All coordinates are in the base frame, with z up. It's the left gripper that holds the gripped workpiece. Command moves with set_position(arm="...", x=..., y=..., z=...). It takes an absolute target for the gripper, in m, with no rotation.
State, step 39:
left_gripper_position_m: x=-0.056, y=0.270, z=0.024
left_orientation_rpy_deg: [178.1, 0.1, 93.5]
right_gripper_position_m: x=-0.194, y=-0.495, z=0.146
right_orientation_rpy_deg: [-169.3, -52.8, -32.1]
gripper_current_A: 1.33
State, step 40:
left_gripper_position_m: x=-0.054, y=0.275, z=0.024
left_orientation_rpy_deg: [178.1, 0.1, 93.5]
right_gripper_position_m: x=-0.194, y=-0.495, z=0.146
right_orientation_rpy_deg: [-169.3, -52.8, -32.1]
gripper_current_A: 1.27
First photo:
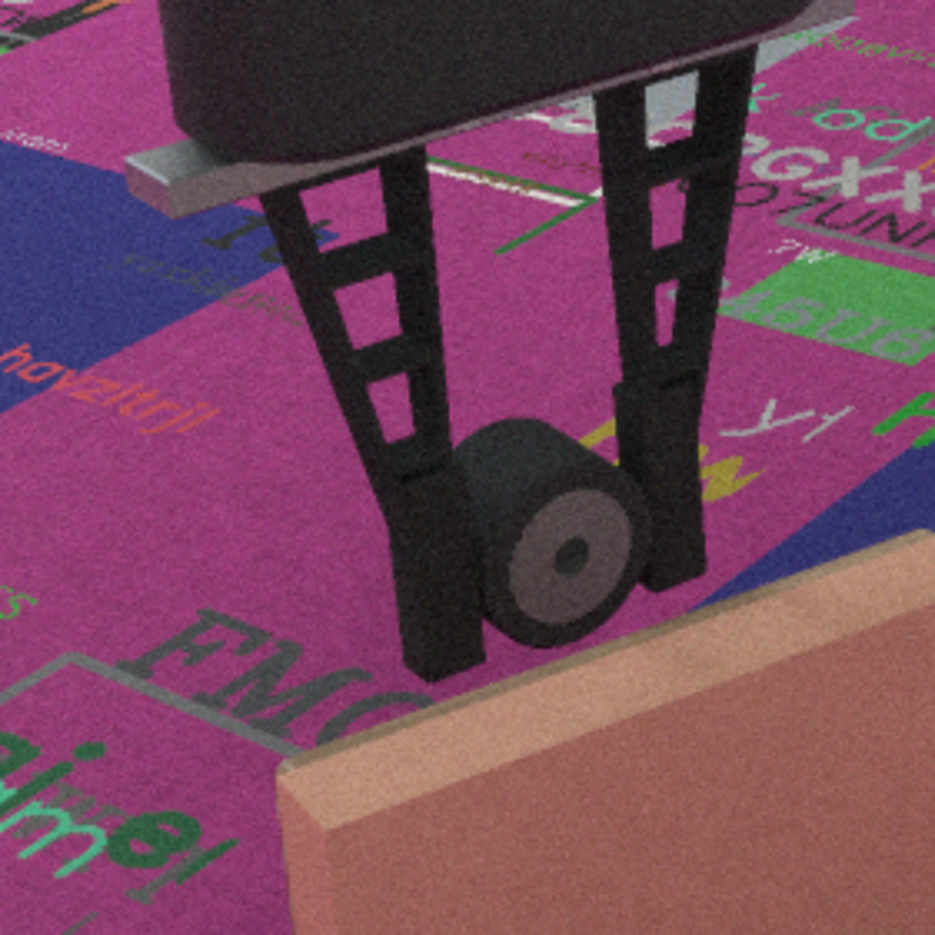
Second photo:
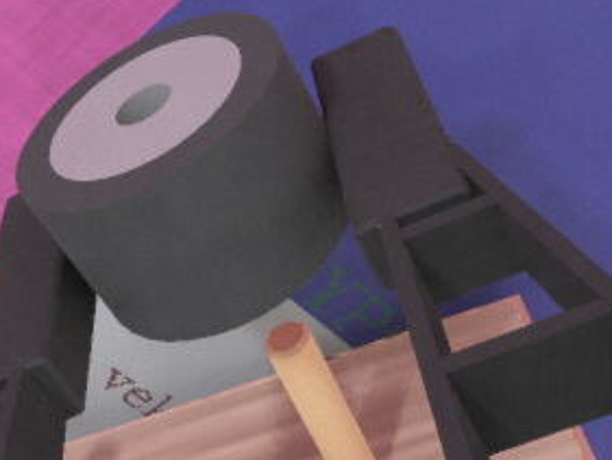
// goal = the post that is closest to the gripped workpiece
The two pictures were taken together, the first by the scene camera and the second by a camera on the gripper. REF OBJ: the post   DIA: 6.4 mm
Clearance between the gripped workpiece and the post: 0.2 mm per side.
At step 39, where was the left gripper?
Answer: x=-0.056, y=0.270, z=0.024
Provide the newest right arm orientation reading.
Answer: [-169.3, -52.8, -32.1]
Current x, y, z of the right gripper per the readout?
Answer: x=-0.194, y=-0.495, z=0.146
